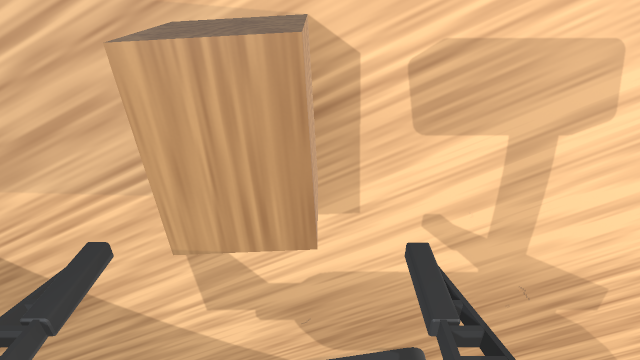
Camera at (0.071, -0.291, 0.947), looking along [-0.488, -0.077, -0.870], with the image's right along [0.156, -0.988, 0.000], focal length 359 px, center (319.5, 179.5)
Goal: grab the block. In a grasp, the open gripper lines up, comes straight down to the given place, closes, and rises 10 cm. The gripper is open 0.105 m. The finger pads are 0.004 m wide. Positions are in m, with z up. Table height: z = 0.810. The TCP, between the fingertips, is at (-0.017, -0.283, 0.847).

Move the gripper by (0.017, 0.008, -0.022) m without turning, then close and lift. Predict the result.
It's held firmly, and lifts cleanly.

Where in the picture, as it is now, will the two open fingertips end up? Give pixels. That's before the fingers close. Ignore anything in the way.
(113, 176) and (385, 176)
